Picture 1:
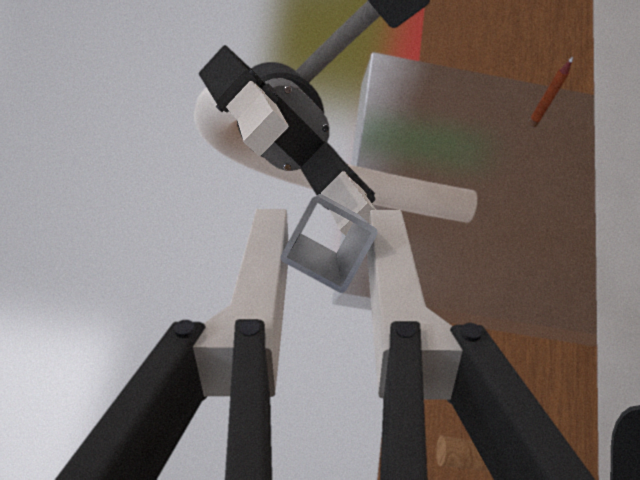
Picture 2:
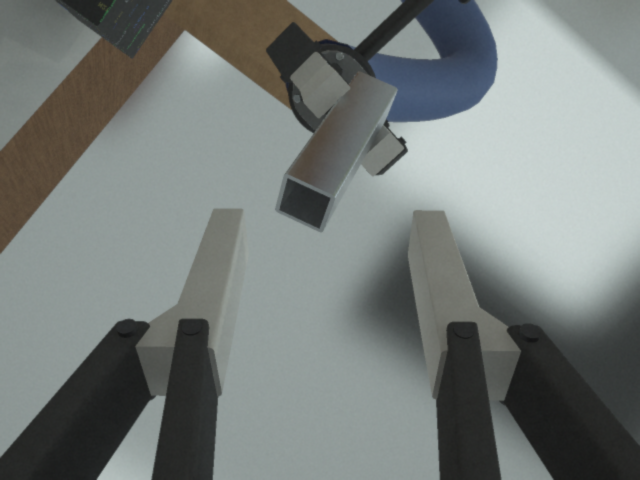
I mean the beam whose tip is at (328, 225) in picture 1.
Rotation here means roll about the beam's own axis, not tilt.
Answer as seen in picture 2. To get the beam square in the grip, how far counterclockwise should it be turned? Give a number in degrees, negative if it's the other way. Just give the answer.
-28.1
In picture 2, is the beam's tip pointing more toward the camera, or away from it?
toward
